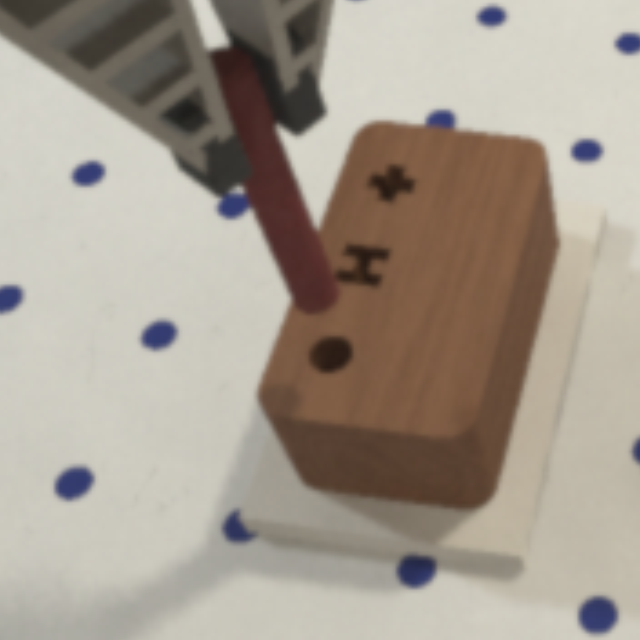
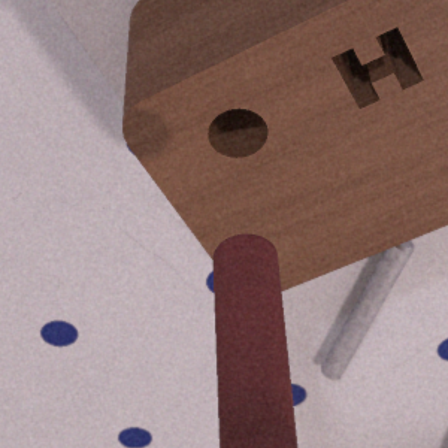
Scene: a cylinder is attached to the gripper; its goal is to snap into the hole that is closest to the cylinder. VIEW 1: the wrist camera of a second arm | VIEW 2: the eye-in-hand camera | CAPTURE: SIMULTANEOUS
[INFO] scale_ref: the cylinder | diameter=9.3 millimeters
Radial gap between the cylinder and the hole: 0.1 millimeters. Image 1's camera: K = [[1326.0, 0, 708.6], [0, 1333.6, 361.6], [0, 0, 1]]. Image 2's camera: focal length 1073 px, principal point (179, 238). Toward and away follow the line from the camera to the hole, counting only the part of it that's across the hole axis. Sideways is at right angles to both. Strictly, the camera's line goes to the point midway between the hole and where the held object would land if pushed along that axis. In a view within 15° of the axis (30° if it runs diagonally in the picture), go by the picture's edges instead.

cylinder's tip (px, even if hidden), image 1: (317, 298)
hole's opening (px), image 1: (331, 354)
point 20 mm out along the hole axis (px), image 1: (308, 300)
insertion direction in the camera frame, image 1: [-0.01, 0.54, 0.84]
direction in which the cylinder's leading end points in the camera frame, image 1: [-0.01, 0.54, 0.84]
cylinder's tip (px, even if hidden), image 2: (244, 253)
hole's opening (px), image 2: (237, 133)
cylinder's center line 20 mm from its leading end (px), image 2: (252, 355)
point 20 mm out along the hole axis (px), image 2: (243, 213)
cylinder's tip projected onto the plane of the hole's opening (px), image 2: (238, 153)
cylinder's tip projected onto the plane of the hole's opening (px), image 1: (344, 363)

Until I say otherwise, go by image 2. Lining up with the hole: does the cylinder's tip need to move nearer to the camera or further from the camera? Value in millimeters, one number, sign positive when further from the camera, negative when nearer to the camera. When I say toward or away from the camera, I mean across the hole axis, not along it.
-3.9

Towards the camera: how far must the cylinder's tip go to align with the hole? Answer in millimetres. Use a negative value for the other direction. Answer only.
3.9

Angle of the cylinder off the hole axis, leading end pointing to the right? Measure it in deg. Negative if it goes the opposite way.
0
